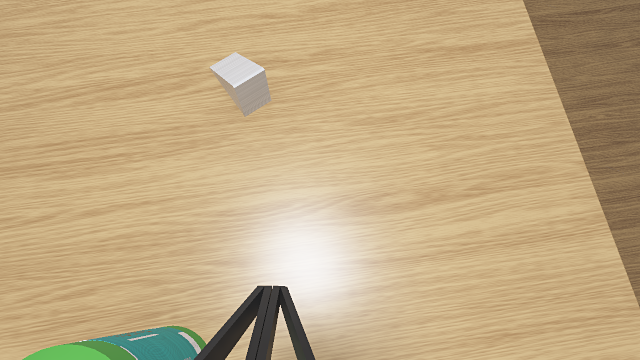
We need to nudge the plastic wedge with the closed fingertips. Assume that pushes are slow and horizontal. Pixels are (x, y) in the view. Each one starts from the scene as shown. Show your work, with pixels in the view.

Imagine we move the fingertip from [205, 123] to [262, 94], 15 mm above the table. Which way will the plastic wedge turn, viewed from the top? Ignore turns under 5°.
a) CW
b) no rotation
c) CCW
Center of mass: [242, 81]
Looking along the push, its line passes 17 mm right of the center of mass.
Pushing on the right turns it counterclockwise.
Answer: c

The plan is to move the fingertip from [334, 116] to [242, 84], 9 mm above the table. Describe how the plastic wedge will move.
Center of mass: [242, 81]
The line of the push goes through the center of mass.
That leaves almost no lever to turn it.
Answer: It slides along with almost no turn.

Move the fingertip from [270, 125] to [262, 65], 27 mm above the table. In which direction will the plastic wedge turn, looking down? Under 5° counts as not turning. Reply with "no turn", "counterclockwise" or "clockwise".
Center of mass: [242, 81]
Looking along the push, its line passes 17 mm right of the center of mass.
Pushing on the right turns it counterclockwise.
Answer: counterclockwise

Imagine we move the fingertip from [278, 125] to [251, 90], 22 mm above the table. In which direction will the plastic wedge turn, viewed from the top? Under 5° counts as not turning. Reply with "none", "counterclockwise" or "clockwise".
Center of mass: [242, 81]
The line of the push goes through the center of mass.
That leaves almost no lever to turn it.
Answer: none

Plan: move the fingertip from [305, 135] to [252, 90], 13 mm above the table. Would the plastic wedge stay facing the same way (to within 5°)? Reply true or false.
Center of mass: [242, 81]
The line of the push goes through the center of mass.
That leaves almost no lever to turn it.
Answer: true
